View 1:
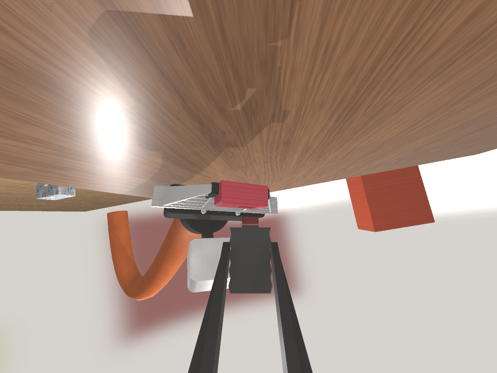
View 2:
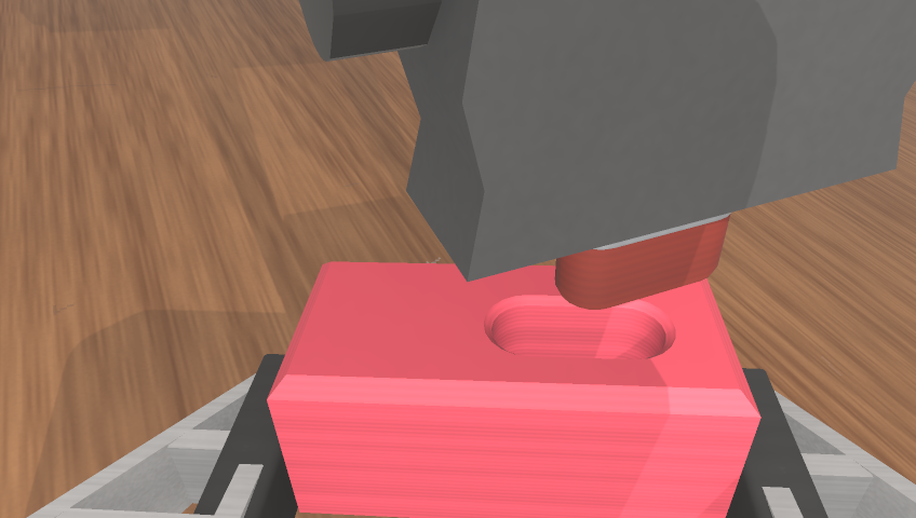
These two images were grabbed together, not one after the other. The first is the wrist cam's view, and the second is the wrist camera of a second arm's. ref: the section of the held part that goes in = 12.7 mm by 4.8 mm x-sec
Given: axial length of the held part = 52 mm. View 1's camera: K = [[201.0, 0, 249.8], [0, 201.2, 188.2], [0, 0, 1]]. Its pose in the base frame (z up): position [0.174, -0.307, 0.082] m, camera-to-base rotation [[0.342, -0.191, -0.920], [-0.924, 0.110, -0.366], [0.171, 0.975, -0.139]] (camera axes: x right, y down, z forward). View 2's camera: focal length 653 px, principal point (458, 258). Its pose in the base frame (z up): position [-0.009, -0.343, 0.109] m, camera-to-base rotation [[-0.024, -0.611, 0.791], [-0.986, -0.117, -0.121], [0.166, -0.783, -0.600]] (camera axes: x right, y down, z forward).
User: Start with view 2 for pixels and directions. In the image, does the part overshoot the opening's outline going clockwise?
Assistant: No.

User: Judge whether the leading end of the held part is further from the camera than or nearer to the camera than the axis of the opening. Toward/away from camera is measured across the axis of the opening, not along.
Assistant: nearer

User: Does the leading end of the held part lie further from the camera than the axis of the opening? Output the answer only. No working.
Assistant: no
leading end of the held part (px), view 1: (250, 217)
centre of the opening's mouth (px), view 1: (247, 207)
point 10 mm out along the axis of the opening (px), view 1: (247, 220)
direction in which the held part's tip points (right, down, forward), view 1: [0.00, -0.97, 0.24]
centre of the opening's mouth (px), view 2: (578, 325)
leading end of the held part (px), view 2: (636, 275)
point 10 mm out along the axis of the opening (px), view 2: (588, 222)
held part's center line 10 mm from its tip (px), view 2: (657, 149)
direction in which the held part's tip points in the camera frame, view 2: [0.03, 0.81, 0.58]
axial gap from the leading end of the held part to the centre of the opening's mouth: 7 mm
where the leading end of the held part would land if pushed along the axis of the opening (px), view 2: (625, 348)
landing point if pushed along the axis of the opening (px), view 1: (250, 208)
